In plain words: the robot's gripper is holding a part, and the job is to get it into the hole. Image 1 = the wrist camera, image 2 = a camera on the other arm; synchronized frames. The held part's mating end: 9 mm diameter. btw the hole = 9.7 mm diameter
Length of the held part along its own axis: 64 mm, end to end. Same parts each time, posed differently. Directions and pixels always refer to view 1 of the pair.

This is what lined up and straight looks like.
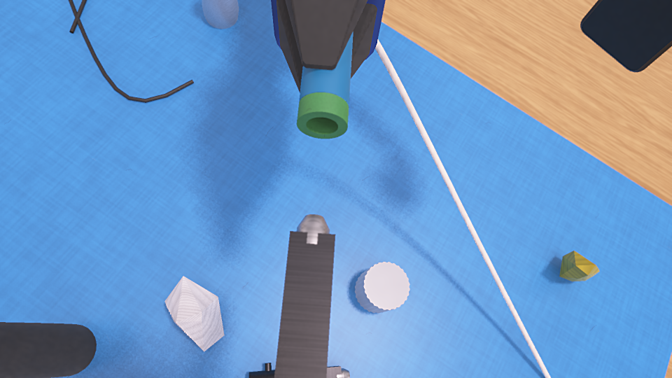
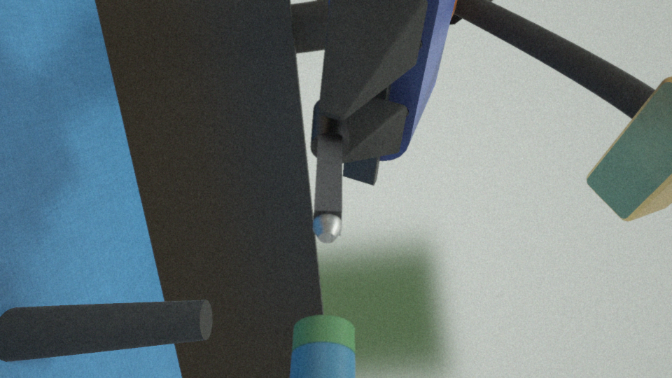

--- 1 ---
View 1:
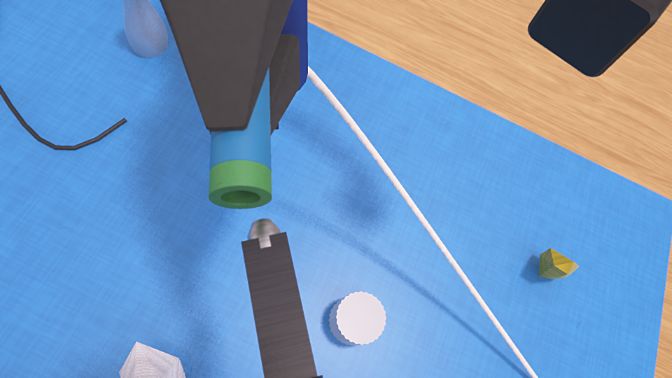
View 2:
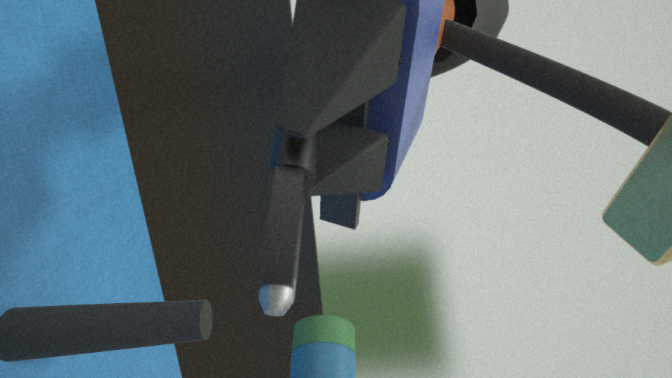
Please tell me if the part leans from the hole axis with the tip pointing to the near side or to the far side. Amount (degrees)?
Far side, 3°
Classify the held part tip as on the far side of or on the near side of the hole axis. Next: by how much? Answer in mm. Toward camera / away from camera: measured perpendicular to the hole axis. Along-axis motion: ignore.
Far side, 12.1 mm
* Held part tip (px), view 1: [261, 222]
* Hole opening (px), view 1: [240, 198]
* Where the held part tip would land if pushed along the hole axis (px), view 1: [261, 214]
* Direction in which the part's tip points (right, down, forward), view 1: [-0.25, -0.89, 0.40]
